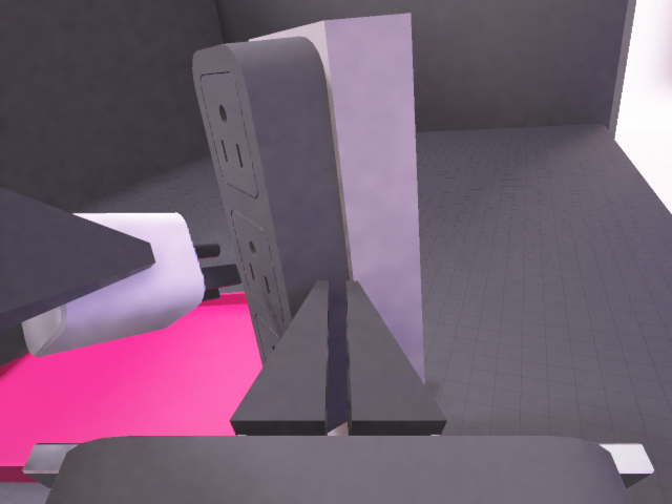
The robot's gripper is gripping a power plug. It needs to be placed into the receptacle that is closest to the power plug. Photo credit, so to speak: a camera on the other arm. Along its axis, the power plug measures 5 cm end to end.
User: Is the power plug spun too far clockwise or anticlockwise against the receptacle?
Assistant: anticlockwise

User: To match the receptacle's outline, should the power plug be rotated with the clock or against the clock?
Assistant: with

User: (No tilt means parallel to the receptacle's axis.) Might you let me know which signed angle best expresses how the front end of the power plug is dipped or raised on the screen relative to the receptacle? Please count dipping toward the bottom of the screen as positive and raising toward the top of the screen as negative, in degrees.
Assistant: +10°

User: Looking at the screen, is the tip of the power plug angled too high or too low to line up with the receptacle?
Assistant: Too low

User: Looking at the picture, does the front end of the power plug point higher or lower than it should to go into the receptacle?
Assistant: lower

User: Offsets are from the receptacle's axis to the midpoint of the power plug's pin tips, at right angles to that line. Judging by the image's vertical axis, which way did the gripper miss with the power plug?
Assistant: Up

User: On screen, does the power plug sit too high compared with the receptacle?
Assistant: Yes

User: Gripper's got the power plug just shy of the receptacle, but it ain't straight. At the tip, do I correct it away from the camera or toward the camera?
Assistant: Toward

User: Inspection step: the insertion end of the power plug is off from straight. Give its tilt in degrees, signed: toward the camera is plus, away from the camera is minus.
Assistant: -23°

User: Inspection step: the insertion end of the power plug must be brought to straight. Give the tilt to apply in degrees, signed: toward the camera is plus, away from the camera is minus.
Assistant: 23°
